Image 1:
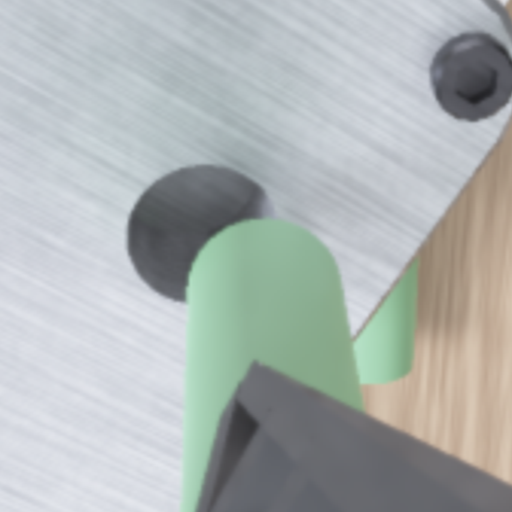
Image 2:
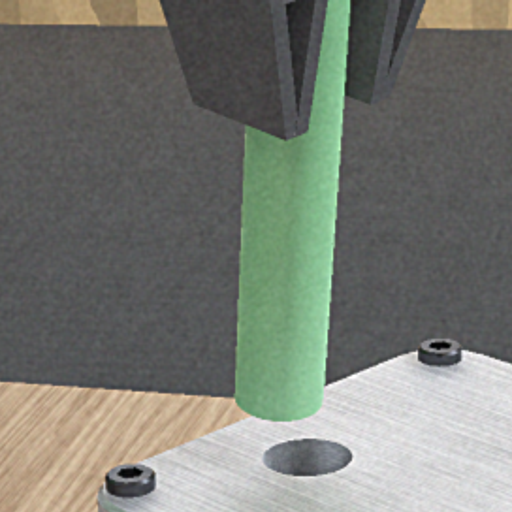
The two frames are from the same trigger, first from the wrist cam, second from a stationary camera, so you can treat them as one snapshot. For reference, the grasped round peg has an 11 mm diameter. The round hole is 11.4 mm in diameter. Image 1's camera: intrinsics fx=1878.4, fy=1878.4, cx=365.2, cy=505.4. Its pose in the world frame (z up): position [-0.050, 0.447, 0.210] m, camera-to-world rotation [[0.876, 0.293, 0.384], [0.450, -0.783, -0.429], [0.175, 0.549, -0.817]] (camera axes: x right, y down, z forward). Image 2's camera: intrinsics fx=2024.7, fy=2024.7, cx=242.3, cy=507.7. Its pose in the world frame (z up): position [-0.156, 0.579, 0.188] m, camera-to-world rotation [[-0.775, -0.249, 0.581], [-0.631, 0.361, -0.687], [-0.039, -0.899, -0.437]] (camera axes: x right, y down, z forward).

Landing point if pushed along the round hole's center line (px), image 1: (252, 248)
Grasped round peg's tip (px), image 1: (265, 292)
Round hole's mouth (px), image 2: (307, 457)
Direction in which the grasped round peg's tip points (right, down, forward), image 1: [-0.07, -0.45, 0.89]
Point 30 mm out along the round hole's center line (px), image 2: (301, 227)
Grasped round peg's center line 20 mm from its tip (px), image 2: (286, 254)

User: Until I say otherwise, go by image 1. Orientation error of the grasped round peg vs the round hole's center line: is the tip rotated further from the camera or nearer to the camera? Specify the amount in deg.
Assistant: 8° further

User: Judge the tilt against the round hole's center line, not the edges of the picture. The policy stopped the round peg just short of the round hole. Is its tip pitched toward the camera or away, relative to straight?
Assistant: Its tip is pitched away from the camera.
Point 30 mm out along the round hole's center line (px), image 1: (254, 449)
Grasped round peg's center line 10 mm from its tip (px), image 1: (269, 345)

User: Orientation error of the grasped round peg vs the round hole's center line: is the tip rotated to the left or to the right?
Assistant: Right

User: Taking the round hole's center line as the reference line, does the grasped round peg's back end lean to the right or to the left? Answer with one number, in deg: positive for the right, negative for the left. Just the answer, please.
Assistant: -4
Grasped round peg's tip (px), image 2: (278, 398)

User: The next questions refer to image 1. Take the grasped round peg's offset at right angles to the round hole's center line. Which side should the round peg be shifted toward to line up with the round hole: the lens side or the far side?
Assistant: the lens side

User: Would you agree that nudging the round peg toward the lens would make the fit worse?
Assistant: No
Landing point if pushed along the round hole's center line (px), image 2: (280, 451)
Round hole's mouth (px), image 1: (203, 236)

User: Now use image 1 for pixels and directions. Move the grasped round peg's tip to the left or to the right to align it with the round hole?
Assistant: Left
